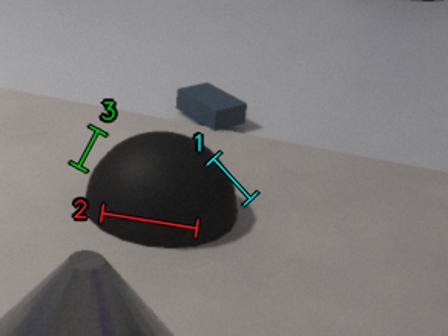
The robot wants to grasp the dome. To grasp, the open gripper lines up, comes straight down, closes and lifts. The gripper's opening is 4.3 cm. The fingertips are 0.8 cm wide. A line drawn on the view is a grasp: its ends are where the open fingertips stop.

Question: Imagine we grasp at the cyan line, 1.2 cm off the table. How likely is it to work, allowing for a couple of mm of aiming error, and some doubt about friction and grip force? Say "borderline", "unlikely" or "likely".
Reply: unlikely
